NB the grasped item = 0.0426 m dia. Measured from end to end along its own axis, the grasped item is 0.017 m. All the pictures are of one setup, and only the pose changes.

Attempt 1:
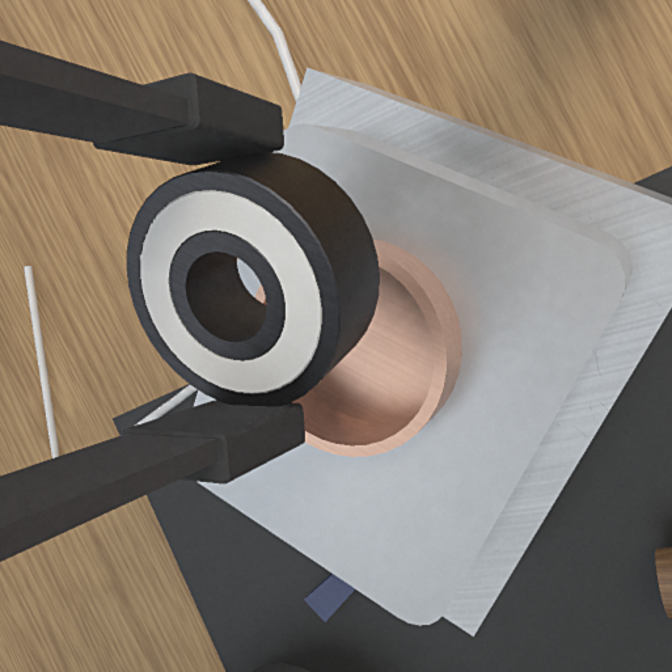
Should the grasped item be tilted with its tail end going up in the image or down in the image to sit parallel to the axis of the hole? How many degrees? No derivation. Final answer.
up, 10 degrees
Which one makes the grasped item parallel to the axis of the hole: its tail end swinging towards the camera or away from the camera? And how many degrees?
towards, 4 degrees
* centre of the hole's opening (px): [338, 353]
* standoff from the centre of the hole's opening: 22 mm

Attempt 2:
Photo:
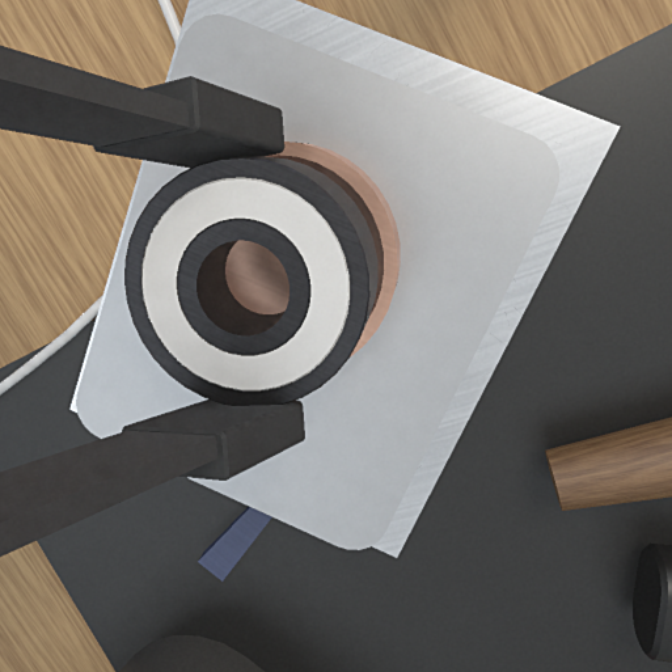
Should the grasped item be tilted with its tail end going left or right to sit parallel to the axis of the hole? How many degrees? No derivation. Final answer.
0 degrees
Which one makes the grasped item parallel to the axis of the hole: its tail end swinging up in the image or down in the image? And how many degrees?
0 degrees
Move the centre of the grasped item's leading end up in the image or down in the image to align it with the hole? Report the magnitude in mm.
0 mm
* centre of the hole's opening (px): [277, 264]
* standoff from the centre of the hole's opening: 10 mm

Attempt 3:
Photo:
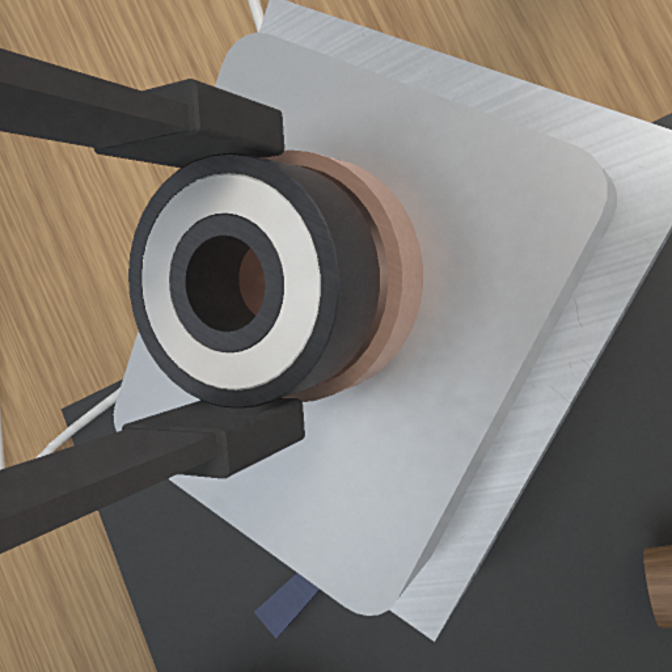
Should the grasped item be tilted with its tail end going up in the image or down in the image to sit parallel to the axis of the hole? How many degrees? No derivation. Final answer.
0 degrees
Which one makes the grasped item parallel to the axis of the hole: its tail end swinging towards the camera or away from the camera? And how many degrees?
0 degrees
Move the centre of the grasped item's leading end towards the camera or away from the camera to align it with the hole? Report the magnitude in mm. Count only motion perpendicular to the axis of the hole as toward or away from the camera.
0 mm
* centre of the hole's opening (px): [283, 279]
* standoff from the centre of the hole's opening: 3 mm

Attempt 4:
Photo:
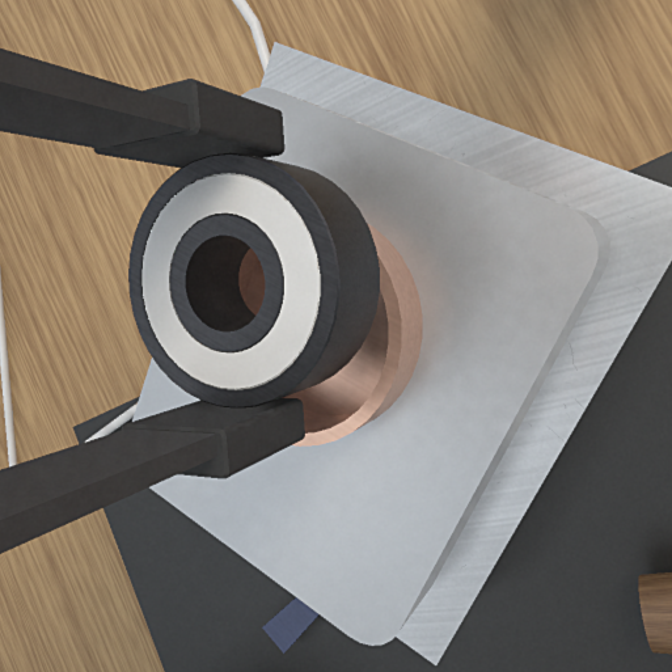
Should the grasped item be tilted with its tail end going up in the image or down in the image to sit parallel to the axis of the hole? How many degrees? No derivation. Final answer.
down, 1 degree
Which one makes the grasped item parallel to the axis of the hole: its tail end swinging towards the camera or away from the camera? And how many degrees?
away, 1 degree
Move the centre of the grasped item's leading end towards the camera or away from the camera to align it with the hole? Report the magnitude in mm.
away, 3 mm
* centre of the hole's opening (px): [287, 329]
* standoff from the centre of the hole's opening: 7 mm

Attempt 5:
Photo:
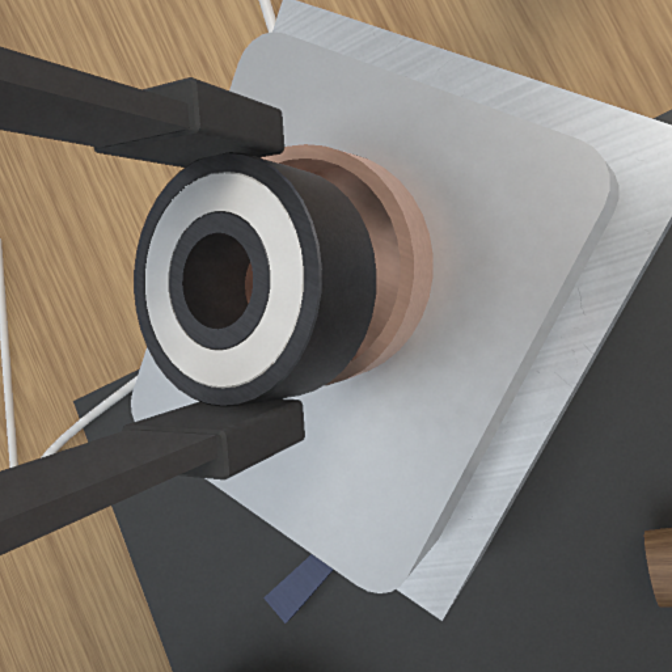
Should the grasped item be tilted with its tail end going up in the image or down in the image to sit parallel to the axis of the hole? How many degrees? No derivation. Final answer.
down, 5 degrees
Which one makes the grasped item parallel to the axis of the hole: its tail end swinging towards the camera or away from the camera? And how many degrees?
towards, 8 degrees
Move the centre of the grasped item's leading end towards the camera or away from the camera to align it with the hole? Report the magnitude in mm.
away, 1 mm
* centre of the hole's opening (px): [298, 268]
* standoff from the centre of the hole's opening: 10 mm

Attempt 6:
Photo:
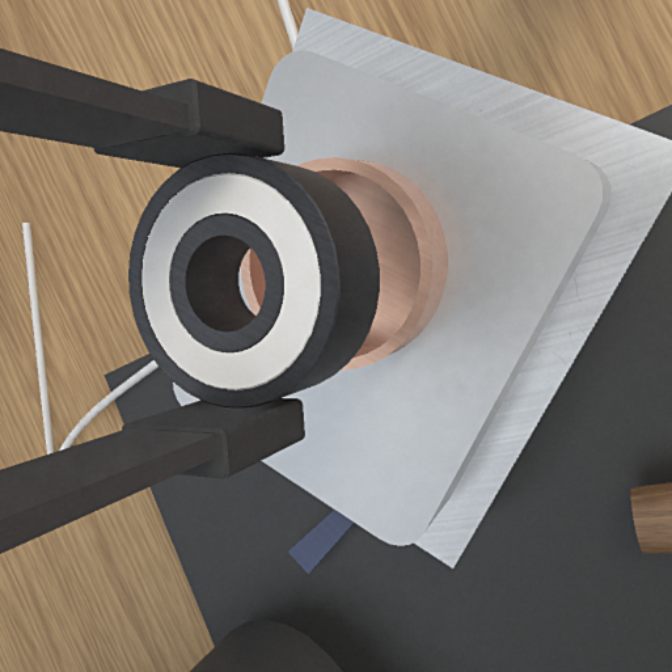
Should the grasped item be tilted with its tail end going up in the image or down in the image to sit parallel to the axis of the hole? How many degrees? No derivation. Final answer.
down, 4 degrees
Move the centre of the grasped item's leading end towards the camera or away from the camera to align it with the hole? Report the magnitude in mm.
away, 3 mm
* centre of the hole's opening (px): [329, 267]
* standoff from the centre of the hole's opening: 30 mm

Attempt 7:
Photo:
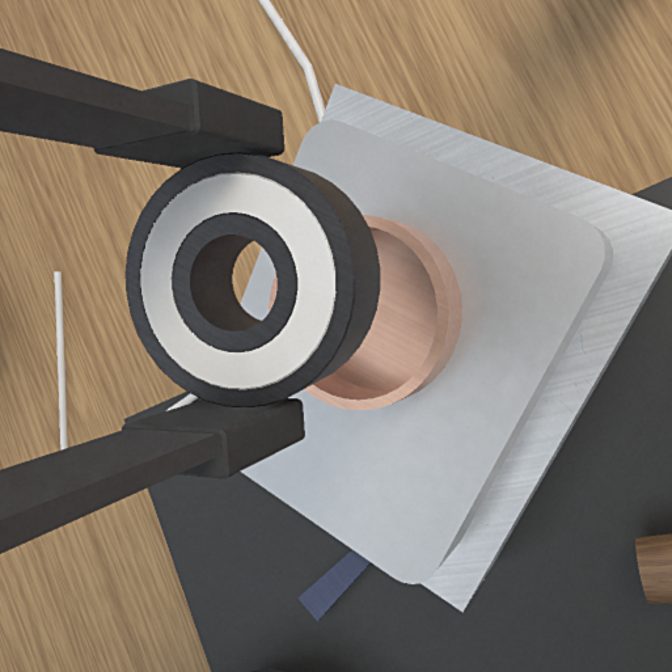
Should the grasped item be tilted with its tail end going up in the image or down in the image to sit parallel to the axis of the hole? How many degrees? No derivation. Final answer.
up, 3 degrees
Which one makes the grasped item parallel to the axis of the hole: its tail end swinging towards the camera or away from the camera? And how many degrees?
away, 8 degrees
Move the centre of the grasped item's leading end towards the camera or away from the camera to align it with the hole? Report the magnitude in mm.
away, 3 mm
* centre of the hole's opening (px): [352, 313]
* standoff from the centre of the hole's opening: 43 mm
